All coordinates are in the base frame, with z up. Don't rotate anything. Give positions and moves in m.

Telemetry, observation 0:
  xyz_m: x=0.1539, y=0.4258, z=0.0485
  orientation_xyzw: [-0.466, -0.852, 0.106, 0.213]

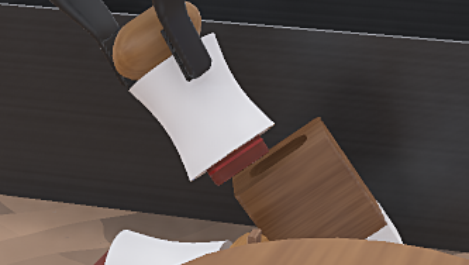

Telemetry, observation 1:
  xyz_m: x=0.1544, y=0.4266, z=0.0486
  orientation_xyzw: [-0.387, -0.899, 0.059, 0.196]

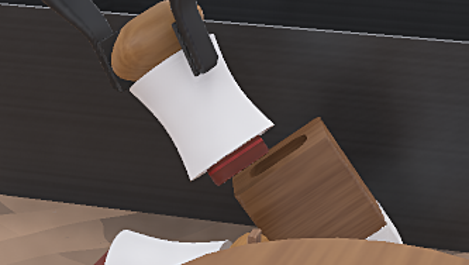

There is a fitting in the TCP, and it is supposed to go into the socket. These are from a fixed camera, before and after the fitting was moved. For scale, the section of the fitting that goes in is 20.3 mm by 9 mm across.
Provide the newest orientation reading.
[-0.387, -0.899, 0.059, 0.196]

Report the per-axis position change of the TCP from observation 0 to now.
x=0.0005, y=0.0008, z=0.0001
